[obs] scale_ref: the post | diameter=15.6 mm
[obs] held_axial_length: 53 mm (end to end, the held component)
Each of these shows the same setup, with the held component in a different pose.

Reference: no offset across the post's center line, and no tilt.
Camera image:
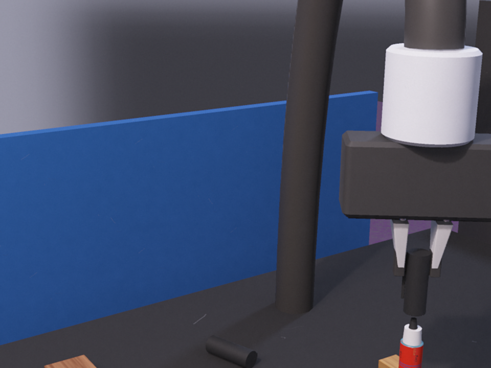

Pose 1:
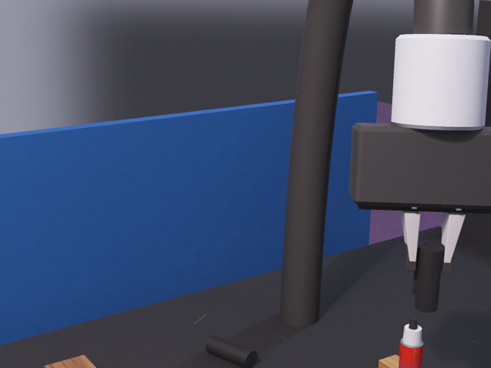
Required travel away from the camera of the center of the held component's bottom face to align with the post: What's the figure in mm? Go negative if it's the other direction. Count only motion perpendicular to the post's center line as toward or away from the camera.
9.1
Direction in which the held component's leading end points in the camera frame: [-0.01, 0.95, 0.31]
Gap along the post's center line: 15.4 mm
